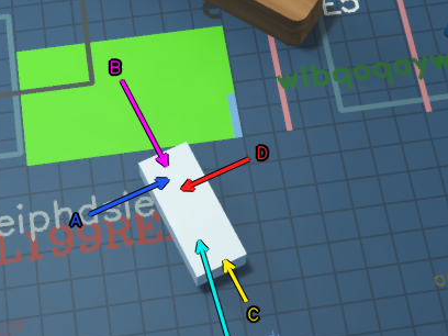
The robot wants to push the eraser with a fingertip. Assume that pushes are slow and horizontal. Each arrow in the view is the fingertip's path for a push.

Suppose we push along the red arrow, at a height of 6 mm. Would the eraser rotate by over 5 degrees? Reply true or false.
true
